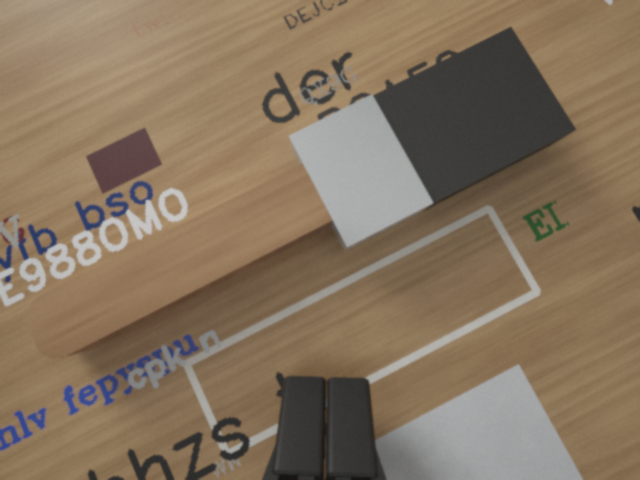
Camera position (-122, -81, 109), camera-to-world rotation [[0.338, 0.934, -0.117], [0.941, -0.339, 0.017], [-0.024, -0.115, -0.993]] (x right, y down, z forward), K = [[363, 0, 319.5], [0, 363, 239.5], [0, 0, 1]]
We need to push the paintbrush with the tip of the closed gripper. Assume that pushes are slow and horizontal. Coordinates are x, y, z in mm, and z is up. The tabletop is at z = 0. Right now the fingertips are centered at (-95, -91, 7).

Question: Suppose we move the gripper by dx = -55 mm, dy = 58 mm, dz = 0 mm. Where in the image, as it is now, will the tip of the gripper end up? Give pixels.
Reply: (450, 136)

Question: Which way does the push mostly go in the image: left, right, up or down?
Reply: up

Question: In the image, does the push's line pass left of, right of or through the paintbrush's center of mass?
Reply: Right of it

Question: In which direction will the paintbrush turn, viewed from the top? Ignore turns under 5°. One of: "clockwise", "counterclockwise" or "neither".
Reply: counterclockwise
